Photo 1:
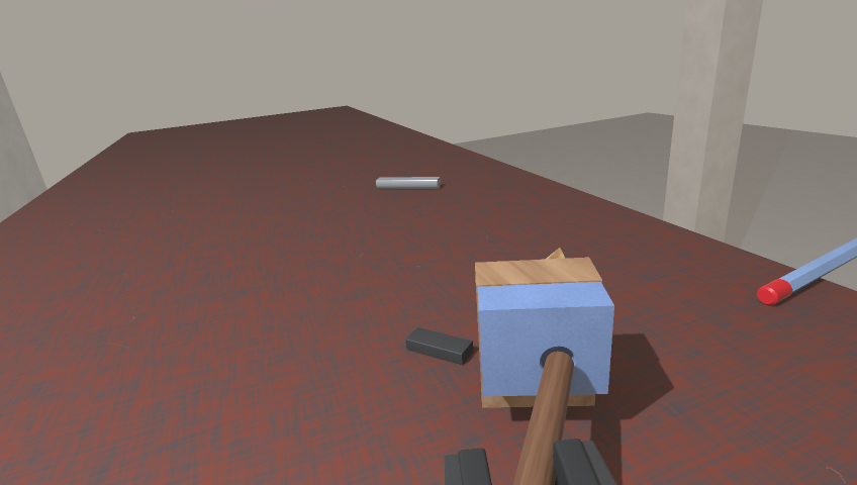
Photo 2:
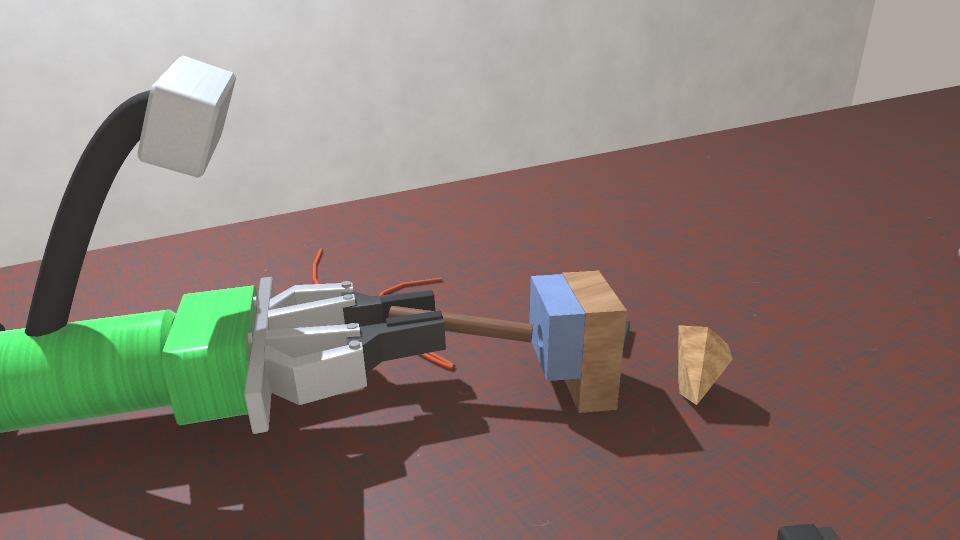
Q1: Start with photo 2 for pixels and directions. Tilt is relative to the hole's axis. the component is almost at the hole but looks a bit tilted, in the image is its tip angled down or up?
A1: its tip is angled down.
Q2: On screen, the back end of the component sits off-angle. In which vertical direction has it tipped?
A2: Up
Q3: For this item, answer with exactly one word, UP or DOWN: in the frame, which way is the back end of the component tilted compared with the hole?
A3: UP
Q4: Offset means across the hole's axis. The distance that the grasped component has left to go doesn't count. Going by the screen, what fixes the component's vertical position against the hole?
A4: Bring it lower
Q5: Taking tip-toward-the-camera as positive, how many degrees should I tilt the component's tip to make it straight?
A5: -12.7 degrees
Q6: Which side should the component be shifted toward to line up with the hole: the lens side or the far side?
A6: the far side
